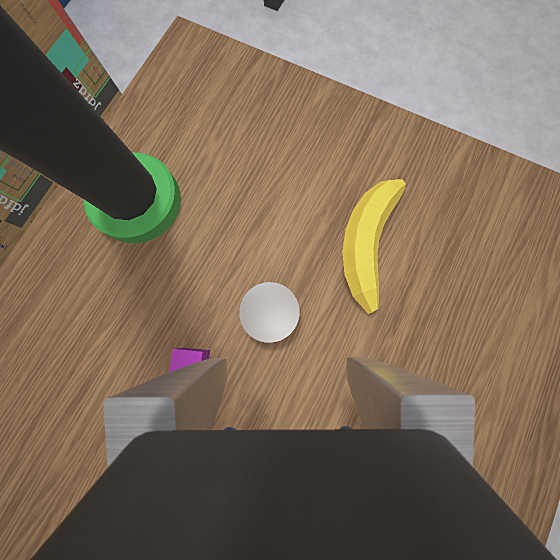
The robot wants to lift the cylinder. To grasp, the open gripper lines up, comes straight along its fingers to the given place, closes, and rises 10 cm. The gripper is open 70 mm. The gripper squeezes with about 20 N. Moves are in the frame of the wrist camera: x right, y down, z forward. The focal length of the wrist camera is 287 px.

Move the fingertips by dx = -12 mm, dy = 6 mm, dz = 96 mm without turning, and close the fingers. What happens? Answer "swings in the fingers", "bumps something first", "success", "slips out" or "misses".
slips out
